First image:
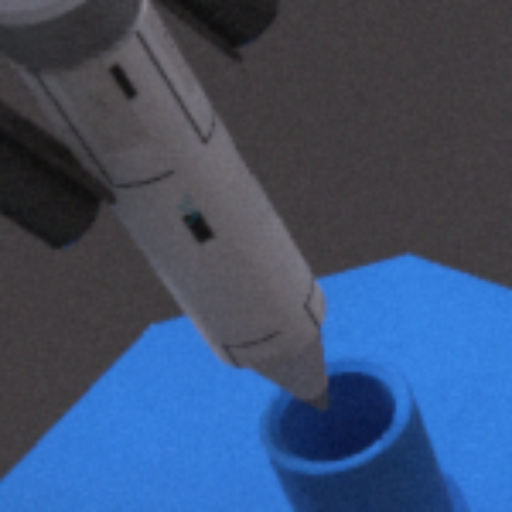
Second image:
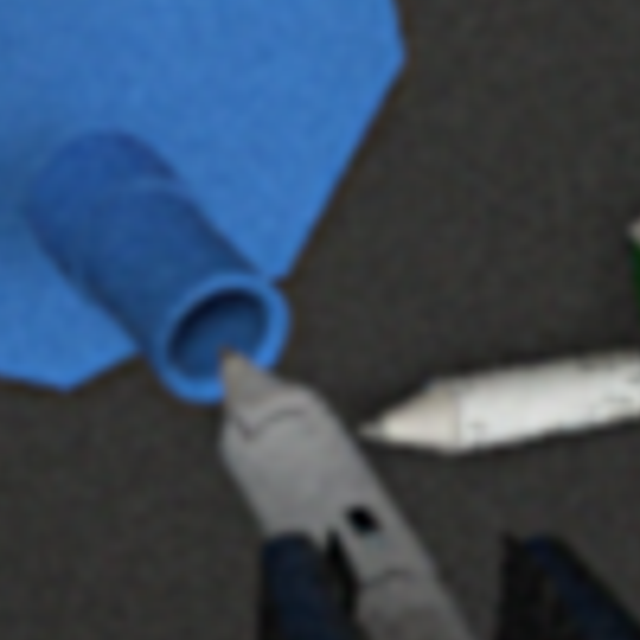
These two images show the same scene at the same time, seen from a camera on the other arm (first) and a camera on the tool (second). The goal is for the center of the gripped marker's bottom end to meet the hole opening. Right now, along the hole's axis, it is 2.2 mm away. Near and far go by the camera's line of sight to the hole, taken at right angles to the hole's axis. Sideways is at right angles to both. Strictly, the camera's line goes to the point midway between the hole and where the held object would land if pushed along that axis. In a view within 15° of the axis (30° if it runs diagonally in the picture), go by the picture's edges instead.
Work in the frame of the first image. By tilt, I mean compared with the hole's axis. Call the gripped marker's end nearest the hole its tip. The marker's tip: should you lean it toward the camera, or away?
toward
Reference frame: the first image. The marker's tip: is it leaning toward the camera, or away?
away
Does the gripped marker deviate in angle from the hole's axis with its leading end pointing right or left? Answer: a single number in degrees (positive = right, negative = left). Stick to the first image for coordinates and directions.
6.2
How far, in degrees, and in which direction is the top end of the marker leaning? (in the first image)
6.2° to the left
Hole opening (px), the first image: (335, 410)
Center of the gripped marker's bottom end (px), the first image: (324, 406)
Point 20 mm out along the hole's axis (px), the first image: (297, 318)
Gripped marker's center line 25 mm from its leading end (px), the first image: (256, 301)
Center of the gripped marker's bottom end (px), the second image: (223, 350)
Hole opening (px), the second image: (224, 340)
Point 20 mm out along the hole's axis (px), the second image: (290, 415)
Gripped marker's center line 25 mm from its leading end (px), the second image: (287, 452)
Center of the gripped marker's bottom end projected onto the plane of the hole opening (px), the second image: (216, 342)
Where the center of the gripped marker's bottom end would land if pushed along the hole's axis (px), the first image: (328, 416)
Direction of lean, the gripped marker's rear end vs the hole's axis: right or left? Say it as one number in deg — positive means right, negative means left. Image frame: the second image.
-5.6
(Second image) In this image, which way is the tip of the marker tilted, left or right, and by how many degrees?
Right, 5.6 degrees
